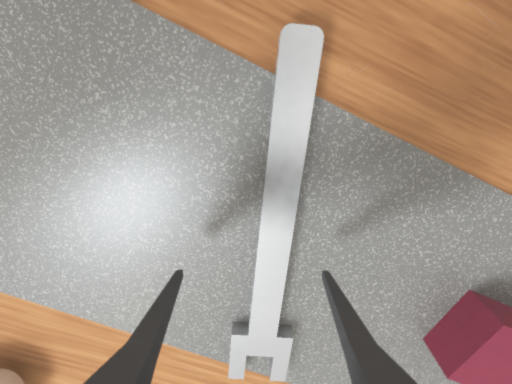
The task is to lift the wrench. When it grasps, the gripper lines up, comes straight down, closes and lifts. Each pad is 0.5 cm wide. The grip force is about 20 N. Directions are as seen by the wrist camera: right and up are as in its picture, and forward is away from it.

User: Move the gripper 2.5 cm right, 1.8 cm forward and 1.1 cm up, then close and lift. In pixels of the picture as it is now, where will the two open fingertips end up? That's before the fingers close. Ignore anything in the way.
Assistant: (228, 248) and (353, 249)

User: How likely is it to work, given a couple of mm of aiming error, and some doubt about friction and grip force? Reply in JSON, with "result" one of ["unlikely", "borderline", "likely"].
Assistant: {"result": "likely"}

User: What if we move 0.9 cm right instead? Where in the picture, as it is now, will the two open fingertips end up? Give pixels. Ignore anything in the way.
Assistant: (197, 272) and (336, 273)

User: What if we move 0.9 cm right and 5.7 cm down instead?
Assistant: (198, 369) and (337, 370)
